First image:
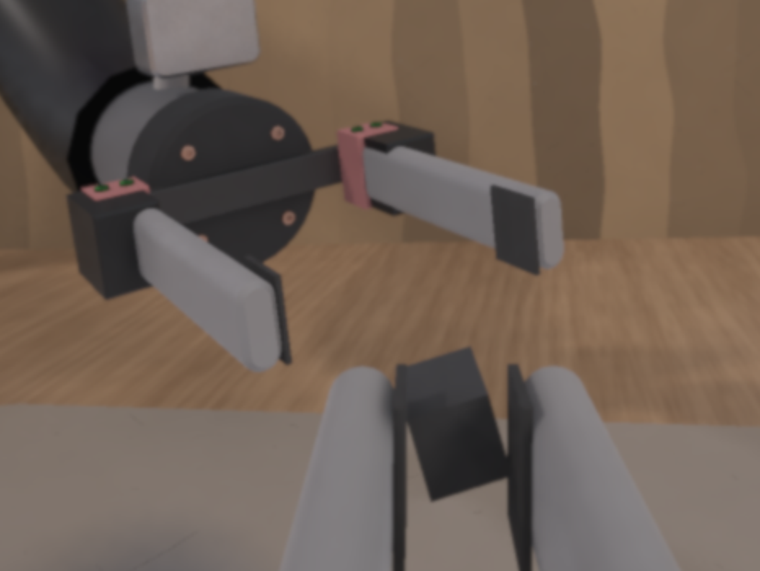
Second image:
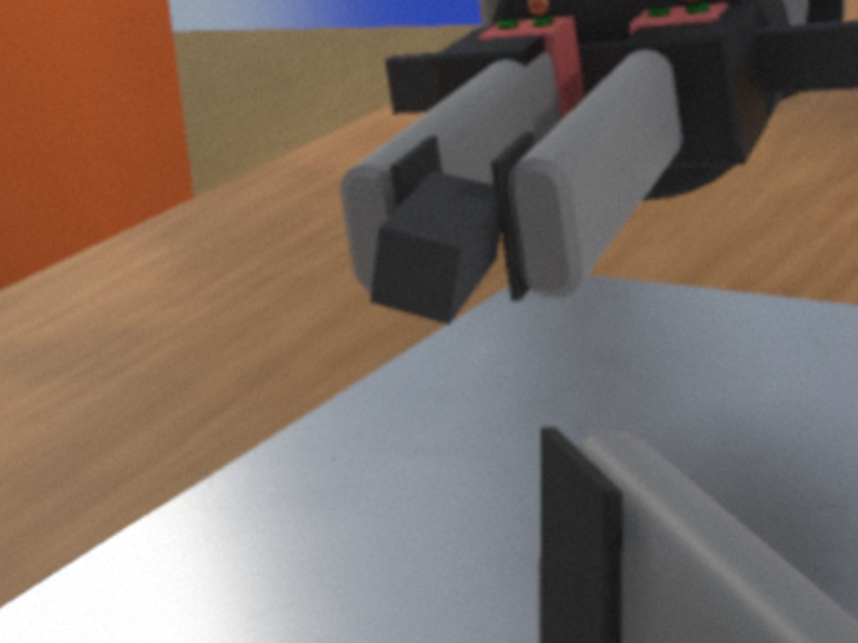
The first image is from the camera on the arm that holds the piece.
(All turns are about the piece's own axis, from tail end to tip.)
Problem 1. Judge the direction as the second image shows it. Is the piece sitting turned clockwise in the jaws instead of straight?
Yes

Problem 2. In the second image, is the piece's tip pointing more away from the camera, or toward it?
Toward

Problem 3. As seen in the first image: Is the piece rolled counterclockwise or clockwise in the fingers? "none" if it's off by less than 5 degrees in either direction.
Counterclockwise
